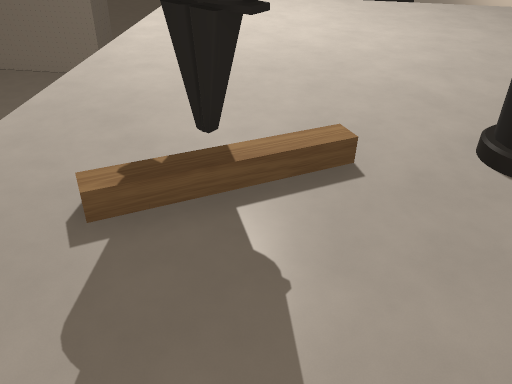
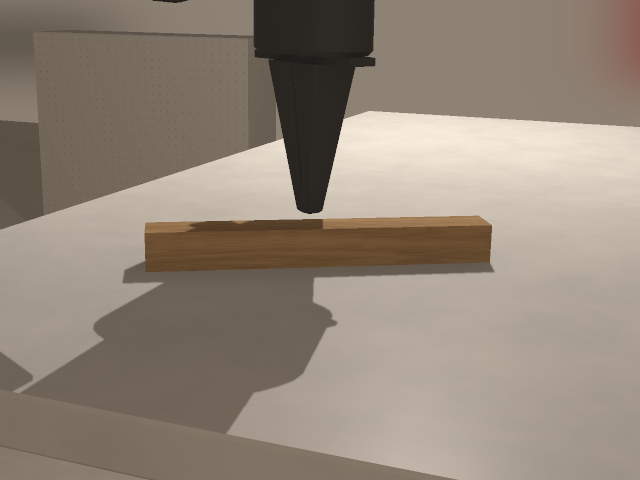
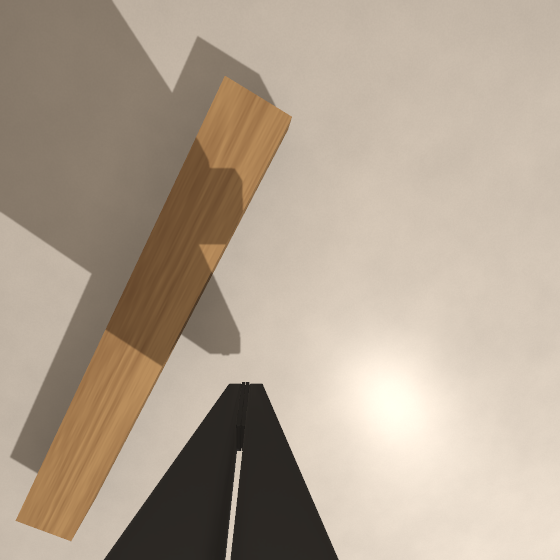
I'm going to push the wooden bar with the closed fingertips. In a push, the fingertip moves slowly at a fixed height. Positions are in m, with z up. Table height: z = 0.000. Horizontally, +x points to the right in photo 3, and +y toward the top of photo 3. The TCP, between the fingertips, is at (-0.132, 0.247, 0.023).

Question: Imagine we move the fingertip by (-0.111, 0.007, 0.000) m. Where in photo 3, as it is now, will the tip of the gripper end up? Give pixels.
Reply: (16, 384)

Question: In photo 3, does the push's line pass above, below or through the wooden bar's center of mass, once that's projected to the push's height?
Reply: Below it

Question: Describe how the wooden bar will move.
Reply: It slides, and turns clockwise by about 30° (seen from above).
